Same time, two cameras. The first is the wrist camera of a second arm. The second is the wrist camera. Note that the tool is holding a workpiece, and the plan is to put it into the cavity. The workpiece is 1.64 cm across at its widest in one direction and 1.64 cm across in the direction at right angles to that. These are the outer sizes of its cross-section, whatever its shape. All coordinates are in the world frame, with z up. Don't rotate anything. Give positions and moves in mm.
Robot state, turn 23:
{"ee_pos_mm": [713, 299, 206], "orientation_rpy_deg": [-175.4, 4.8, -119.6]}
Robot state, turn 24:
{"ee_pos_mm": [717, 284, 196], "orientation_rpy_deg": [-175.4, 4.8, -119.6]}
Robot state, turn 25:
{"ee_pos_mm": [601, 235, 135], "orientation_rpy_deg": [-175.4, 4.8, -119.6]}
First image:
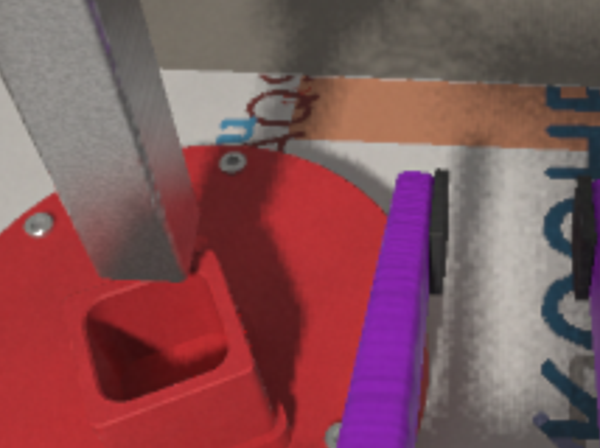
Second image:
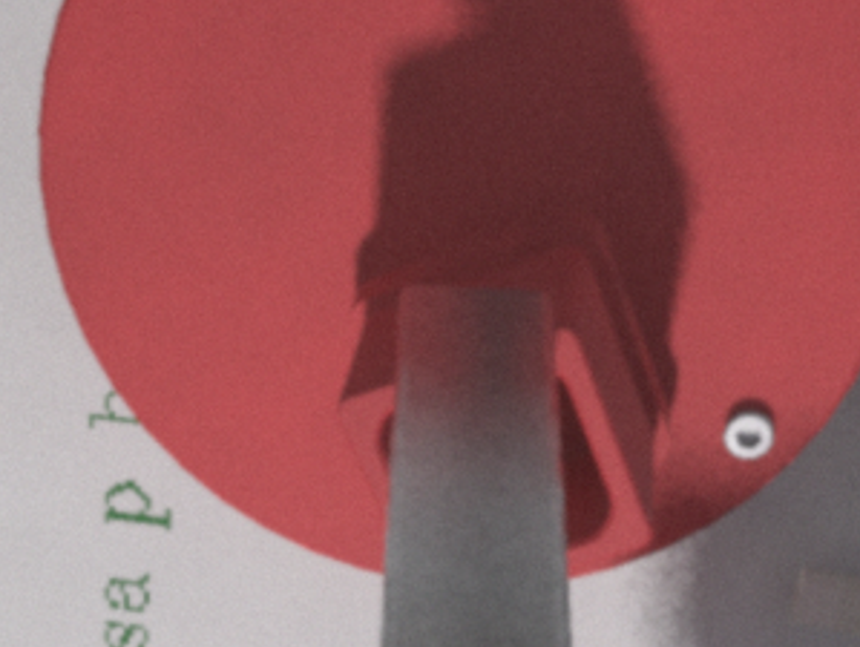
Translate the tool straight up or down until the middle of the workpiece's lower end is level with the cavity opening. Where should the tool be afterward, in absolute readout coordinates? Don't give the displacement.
[601, 235, 130]
